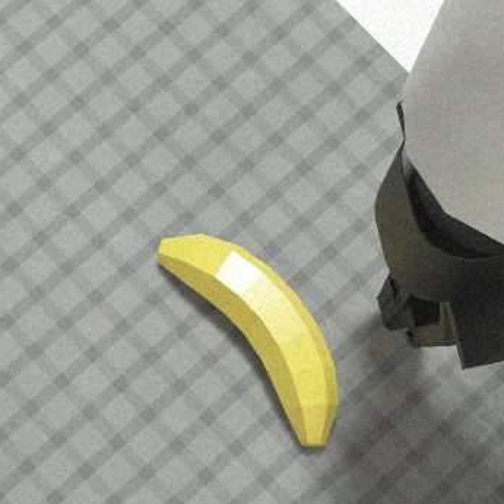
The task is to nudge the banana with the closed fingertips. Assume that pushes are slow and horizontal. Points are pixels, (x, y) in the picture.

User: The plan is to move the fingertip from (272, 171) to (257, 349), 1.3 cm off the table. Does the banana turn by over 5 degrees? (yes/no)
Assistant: yes
